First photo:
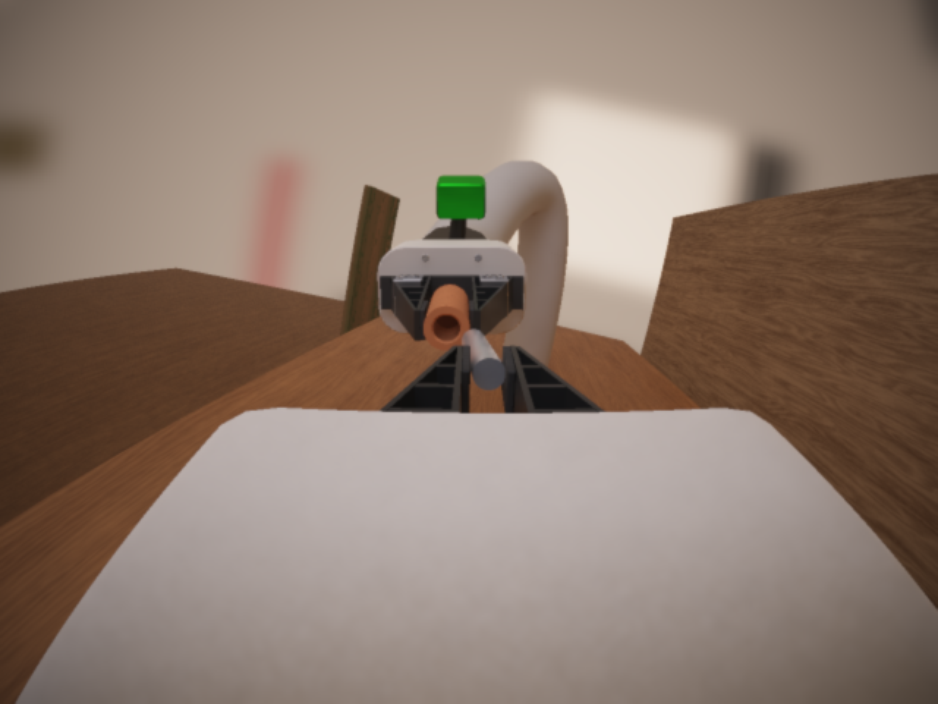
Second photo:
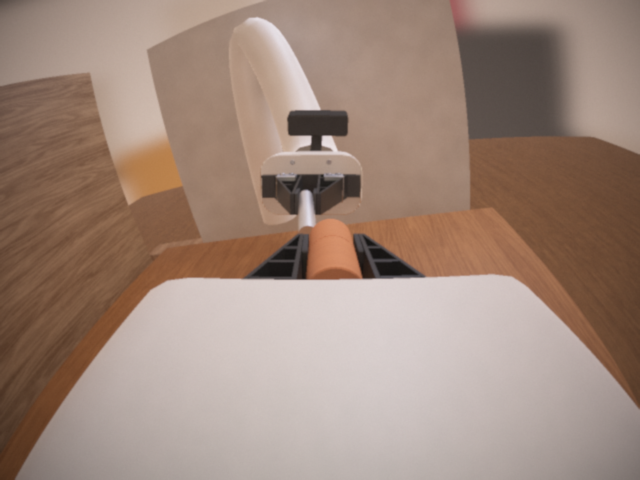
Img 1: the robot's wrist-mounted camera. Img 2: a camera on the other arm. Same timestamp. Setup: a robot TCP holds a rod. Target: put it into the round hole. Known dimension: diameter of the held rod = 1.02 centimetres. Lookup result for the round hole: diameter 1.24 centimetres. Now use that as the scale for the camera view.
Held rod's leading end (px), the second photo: (307,233)
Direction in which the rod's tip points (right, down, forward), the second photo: [0.07, 0.49, -0.87]
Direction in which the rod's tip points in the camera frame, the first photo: [-0.08, -0.20, 0.98]
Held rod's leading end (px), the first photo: (473,341)
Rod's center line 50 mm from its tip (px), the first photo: (487,369)
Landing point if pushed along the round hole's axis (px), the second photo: (306,242)
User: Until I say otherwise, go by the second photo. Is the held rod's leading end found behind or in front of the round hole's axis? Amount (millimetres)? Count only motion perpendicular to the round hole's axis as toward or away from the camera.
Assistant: Behind, 2.1 mm
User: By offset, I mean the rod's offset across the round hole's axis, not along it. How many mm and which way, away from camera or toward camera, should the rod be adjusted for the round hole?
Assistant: 2.1 mm toward the camera.
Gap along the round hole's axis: 12.0 mm
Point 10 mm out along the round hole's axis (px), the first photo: (445,335)
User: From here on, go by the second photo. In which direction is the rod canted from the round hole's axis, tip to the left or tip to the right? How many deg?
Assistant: Right, 4°
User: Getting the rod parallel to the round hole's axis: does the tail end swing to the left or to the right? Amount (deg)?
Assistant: Right, 4°
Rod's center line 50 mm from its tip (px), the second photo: (305,199)
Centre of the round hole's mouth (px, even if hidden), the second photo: (330,238)
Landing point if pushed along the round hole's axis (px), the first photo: (472,332)
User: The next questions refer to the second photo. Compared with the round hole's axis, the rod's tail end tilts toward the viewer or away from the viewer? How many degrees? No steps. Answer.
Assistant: Toward, 8°
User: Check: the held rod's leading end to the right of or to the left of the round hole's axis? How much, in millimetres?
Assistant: Left, 11.9 mm
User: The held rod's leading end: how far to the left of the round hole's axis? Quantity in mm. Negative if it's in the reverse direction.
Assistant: 11.9
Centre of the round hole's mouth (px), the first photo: (446,328)
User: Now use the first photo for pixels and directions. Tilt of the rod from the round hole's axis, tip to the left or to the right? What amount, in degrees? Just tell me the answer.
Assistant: Left, 3°
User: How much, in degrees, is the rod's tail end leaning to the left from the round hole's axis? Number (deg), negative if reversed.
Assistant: -3
